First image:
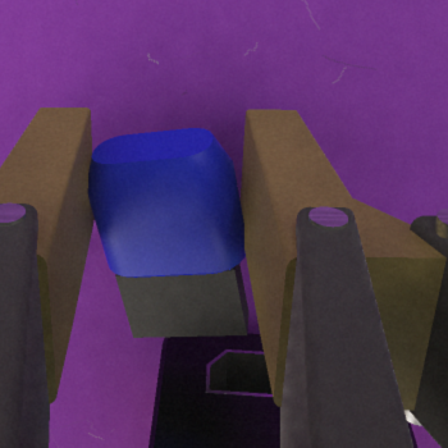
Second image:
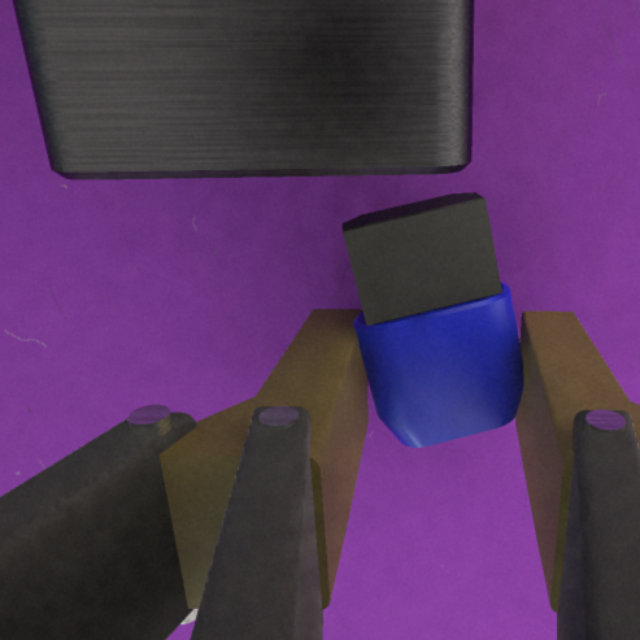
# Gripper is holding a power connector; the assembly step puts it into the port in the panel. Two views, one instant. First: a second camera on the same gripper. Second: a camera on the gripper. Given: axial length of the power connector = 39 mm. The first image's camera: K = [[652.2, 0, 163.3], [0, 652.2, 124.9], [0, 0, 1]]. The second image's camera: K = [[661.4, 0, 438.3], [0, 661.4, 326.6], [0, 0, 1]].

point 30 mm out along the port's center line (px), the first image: (277, 245)

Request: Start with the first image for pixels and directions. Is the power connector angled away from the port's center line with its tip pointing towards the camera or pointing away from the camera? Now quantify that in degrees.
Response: 3 deg away

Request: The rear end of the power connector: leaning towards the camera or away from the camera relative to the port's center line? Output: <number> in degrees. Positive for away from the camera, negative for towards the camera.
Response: -3

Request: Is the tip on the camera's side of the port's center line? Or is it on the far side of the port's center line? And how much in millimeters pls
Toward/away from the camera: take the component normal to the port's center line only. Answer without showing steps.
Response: 2.2 mm to the far side

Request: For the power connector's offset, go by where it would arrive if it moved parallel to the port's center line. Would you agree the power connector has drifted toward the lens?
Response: No
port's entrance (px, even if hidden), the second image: (306, 145)
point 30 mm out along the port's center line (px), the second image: (321, 333)
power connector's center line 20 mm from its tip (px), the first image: (173, 235)

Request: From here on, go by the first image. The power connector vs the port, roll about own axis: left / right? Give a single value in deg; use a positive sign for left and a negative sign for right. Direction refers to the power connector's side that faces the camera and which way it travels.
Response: 5

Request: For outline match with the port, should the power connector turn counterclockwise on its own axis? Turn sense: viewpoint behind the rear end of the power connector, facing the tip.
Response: yes
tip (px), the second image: (410, 208)
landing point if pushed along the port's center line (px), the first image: (192, 358)

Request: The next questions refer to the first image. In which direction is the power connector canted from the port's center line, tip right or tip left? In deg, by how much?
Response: 11 deg right

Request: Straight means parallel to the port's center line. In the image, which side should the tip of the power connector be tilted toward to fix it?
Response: Left

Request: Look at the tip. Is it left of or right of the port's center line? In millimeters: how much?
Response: 15.1 mm left

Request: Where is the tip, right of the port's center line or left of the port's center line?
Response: left
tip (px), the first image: (192, 318)
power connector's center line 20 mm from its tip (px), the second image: (436, 325)
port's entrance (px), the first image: (267, 373)
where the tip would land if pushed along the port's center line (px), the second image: (409, 141)

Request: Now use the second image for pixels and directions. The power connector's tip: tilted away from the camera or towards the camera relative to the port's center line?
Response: away

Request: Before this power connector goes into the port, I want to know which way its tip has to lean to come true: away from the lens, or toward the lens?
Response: Toward the lens
